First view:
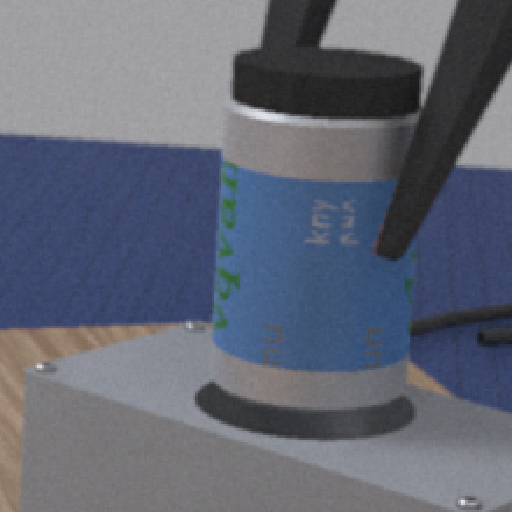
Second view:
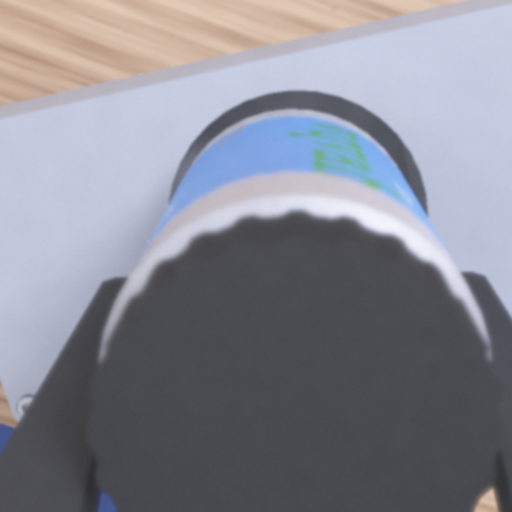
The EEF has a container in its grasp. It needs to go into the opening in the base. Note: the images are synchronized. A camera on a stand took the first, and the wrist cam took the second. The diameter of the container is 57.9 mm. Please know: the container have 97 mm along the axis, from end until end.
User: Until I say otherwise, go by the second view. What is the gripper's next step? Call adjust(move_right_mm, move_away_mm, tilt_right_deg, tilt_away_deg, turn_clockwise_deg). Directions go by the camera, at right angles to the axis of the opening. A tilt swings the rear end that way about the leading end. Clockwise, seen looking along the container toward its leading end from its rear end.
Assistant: adjust(1.2, 0.6, 0, 0, 0)

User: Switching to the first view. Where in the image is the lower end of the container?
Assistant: (307, 384)

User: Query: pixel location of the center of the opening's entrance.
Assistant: (305, 404)

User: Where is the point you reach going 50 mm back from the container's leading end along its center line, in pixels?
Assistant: (318, 220)

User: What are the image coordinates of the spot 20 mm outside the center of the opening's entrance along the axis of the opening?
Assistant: (309, 338)

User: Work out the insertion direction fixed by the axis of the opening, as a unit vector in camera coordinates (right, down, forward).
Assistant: [-0.06, 0.99, 0.16]

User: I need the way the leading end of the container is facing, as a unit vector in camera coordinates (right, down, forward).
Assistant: [-0.06, 0.99, 0.16]

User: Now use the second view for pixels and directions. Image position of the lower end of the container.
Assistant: (293, 226)

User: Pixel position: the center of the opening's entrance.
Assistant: (298, 220)

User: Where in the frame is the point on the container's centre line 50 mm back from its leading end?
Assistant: (294, 301)

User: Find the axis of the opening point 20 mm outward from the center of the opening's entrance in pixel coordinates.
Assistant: (299, 245)

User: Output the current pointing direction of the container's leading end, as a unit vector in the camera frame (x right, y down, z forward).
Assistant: [-0.01, -0.29, 0.96]

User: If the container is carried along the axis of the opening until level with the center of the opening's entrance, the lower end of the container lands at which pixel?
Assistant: (293, 218)

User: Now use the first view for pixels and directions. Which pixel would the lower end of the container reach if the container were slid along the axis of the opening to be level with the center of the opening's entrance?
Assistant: (306, 405)
